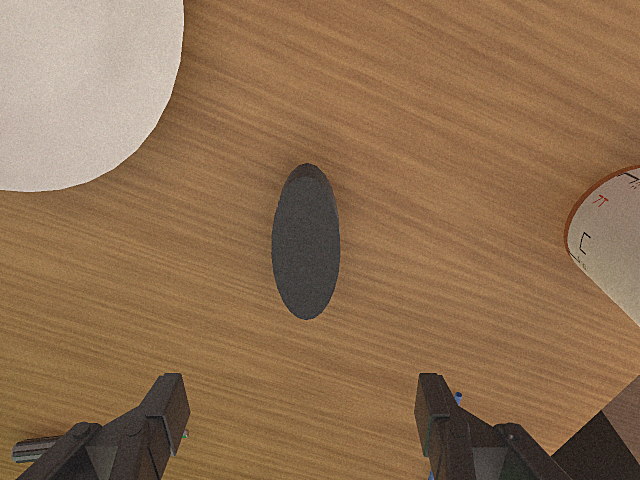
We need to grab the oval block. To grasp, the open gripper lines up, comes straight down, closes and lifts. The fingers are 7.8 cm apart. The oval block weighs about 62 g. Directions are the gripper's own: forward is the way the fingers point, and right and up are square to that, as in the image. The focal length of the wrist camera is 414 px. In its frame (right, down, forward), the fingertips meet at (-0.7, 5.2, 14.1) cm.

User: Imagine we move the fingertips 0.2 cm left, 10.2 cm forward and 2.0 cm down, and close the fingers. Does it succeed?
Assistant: No.

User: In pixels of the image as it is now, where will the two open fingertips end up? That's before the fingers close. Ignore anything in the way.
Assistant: (241, 278) and (375, 278)

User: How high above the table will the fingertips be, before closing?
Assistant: 2.8 cm
